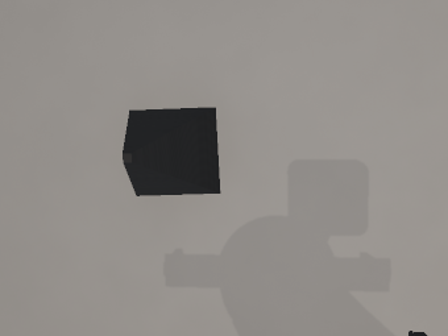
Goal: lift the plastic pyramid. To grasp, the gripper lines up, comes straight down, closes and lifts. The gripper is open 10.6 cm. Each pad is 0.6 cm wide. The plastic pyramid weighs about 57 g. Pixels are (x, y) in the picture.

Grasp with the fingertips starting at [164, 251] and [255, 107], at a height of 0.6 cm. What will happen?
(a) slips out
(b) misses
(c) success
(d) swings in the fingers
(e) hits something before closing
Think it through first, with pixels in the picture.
Way in: clear.
The fingers overlap it by 1.4 cm from their tips.
They meet a corner or a slope.
That's too steep for friction to hold.
Answer: a
